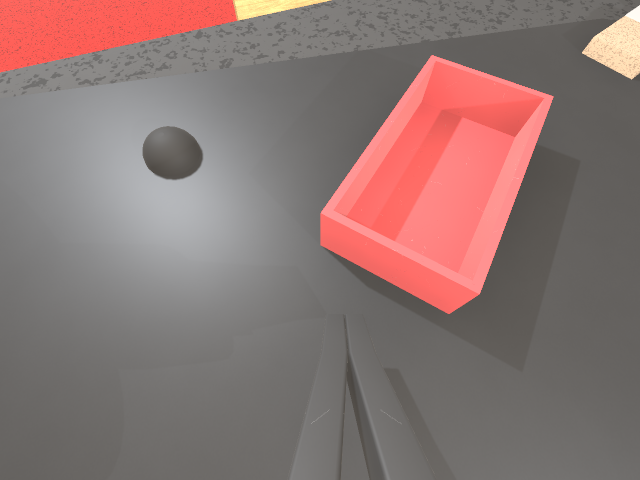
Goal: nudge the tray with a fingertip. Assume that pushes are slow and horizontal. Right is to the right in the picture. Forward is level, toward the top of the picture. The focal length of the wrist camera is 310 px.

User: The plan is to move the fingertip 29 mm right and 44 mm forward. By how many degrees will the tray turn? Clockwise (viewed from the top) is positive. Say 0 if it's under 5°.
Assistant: 0

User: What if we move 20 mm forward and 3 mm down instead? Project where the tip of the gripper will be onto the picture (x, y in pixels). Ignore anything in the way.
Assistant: [341, 285]

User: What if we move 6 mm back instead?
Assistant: [344, 343]

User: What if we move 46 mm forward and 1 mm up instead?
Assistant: [340, 229]

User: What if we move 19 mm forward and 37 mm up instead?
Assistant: [349, 248]

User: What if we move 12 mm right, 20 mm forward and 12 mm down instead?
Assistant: [365, 291]
